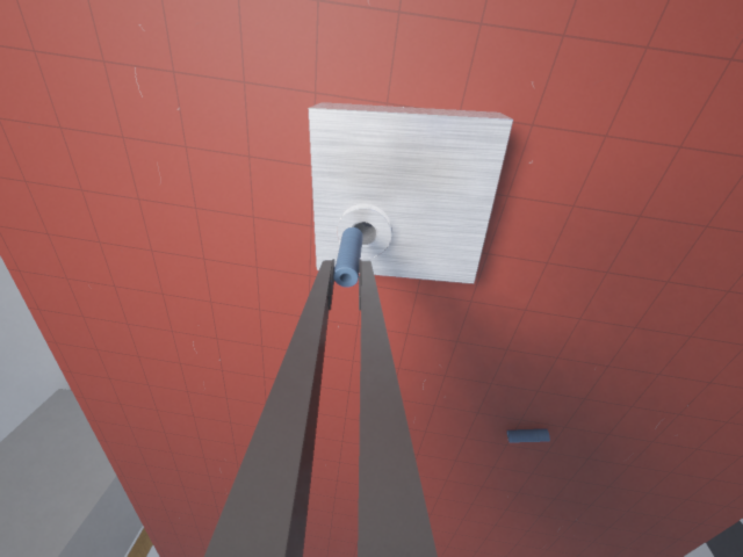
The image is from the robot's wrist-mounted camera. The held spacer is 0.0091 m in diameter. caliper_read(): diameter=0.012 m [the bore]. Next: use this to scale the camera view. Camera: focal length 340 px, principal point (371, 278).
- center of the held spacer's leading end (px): (352, 236)
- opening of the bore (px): (364, 234)
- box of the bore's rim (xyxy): [351, 222, 376, 245]
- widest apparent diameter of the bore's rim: 25 px
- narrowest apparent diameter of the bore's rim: 23 px
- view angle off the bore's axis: 25.4 degrees
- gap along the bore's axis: 14.2 mm
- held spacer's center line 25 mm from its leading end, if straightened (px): (342, 265)
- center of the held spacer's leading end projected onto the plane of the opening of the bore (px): (357, 223)
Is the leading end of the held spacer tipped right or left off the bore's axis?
left
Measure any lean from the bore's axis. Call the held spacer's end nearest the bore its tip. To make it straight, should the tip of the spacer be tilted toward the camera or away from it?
The tip should be tilted 4.3° away from the camera.
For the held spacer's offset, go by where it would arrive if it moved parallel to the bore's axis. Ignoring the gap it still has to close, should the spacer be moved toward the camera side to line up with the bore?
No
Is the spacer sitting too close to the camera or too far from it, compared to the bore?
Too close
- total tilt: 6.6 degrees
